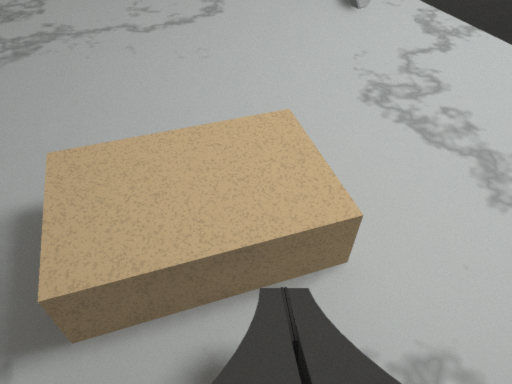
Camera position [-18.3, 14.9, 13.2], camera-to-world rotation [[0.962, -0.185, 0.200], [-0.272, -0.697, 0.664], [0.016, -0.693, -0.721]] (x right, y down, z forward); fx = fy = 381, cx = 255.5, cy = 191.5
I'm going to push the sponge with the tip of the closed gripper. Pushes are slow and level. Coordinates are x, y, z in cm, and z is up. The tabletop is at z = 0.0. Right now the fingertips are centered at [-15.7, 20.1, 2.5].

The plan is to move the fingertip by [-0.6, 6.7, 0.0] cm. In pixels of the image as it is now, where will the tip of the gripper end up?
[220, 162]

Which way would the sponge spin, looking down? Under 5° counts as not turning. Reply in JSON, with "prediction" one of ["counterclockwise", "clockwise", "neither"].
{"prediction": "counterclockwise"}

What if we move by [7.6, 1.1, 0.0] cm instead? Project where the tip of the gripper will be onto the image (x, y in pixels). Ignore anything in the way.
[468, 223]

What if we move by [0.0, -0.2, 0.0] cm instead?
[286, 306]
